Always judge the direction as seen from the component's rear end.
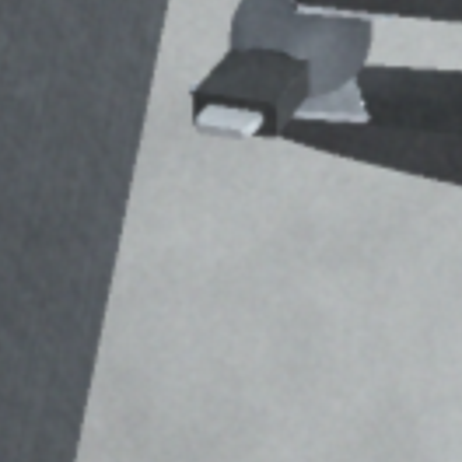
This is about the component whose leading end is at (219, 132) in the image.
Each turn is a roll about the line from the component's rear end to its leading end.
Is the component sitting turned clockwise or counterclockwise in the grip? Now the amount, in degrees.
clockwise, 13 degrees
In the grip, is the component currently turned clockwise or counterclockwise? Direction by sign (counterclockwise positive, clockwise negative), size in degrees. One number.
-13
